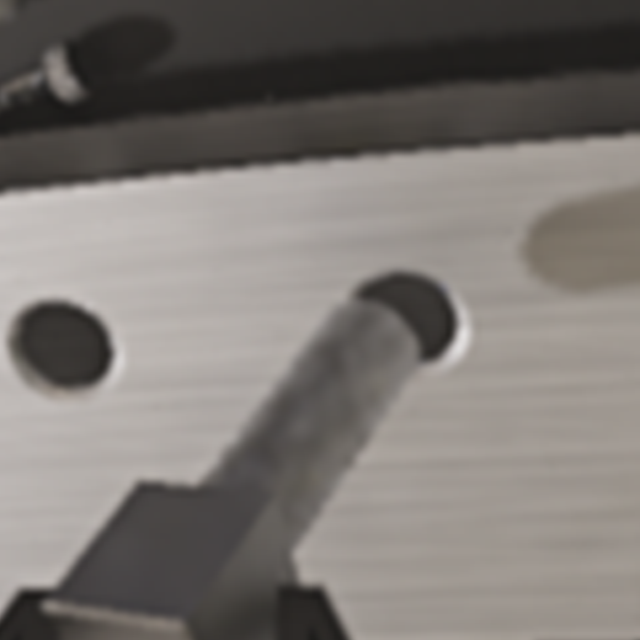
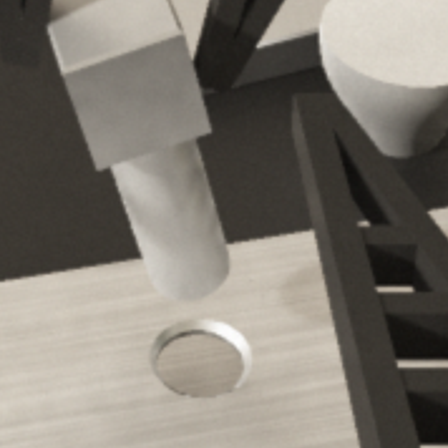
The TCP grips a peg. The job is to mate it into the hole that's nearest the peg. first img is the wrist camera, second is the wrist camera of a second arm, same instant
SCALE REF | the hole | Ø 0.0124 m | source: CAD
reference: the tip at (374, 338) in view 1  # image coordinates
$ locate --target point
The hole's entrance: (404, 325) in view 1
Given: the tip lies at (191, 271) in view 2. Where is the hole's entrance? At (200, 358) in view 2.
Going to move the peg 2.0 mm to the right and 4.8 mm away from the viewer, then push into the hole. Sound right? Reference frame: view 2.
Not yet. That move goes the wrong way. Tilt the peg's tail end 12.1° to the right and 8.8° away from the viewer, pivoting on its tip. Move the peg 2.0 mm to the right and 4.8 mm toward the viewer. Then guide it straight in.
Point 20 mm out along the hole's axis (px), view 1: (373, 416)
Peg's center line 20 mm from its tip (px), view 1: (294, 449)
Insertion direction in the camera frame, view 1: [0.23, -0.60, 0.77]
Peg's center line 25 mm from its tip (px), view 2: (156, 161)
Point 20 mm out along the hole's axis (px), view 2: (206, 260)
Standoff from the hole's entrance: 12.5 mm
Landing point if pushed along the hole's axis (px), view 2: (188, 331)
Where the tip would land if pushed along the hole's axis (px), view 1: (393, 284)
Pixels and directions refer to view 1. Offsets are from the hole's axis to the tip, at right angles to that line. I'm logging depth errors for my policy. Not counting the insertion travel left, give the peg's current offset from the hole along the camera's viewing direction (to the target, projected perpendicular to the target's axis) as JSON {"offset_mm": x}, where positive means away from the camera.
{"offset_mm": -4.5}
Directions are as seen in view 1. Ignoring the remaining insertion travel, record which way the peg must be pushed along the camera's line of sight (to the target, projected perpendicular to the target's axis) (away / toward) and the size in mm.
Away, 4.5 mm
